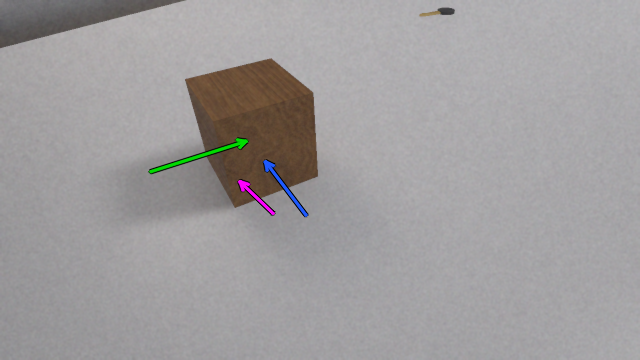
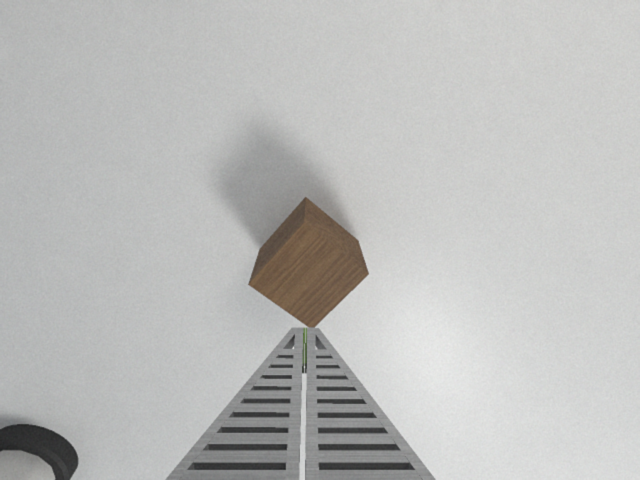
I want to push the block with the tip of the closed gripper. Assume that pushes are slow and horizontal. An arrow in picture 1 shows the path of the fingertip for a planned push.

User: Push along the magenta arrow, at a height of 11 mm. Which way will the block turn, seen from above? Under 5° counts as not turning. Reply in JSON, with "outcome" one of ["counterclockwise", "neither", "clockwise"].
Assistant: {"outcome": "clockwise"}
